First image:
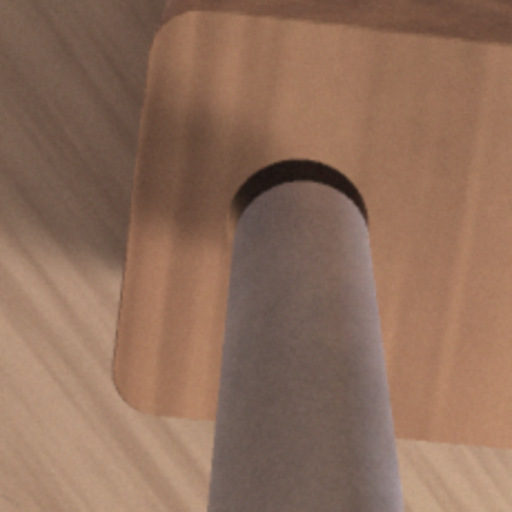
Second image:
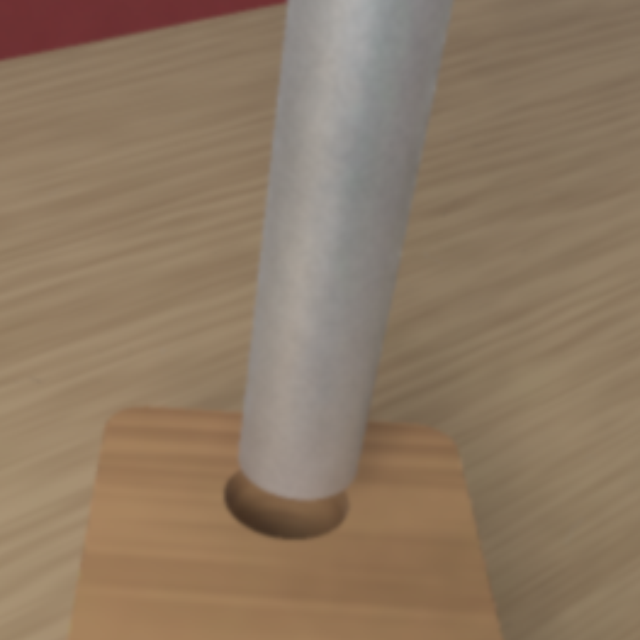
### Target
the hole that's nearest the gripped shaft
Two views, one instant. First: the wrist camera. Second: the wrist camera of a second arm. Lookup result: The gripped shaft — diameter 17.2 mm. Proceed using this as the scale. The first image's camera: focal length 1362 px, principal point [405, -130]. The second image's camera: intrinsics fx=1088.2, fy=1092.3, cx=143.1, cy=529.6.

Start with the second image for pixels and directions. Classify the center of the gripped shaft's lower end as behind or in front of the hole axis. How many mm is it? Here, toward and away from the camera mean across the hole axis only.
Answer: 0 mm
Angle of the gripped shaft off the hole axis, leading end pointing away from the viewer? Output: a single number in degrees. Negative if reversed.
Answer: 1
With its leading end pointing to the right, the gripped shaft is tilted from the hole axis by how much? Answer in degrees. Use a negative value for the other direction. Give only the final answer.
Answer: 0
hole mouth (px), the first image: [297, 226]
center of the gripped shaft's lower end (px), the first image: [301, 245]
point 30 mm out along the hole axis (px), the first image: [293, 340]
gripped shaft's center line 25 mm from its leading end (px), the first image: [303, 345]
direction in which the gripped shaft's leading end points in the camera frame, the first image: [-0.08, -0.16, 0.98]
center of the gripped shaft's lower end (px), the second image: [297, 460]
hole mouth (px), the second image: [286, 498]
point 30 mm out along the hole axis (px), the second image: [311, 322]
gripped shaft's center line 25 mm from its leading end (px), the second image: [321, 309]
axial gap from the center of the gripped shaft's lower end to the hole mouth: 7 mm
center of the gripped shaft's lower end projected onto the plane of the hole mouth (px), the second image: [291, 500]
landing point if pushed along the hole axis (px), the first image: [301, 221]
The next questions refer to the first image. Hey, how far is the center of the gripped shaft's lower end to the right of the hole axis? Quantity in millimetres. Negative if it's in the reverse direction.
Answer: 1
